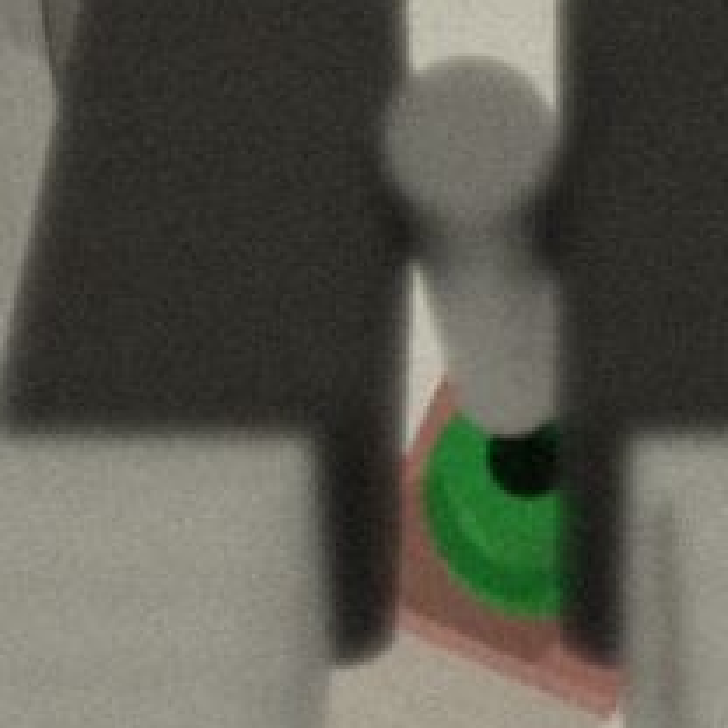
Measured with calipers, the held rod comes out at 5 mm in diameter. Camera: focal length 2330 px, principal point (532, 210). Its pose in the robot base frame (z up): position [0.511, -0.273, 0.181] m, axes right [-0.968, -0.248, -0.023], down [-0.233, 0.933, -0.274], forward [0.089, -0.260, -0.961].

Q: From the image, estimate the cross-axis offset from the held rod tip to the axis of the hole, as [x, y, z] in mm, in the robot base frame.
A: [0.7, -2.8, 0.0]
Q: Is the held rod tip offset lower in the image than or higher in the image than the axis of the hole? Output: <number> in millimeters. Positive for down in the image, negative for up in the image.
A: 3
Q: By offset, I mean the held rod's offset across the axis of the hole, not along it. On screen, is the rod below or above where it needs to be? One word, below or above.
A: below
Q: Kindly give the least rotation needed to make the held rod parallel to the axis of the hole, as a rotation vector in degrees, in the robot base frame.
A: [0, 0, 0]
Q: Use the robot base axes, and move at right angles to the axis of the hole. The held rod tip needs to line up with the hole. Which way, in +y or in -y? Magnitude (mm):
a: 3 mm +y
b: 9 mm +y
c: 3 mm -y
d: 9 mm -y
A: c
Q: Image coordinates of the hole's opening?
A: (529, 455)
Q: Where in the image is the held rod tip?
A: (508, 379)
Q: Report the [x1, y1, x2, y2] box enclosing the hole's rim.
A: [485, 412, 573, 498]
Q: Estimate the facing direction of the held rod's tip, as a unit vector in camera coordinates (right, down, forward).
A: [0.02, 0.27, 0.96]
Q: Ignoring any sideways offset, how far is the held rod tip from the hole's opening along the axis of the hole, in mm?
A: Can't tell exactly from nearly end-on: probably 26 to 41 mm. A look from the side would settle it.
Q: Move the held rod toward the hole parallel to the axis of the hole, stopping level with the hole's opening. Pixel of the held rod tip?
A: (528, 504)
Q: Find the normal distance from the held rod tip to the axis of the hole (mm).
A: 3 mm
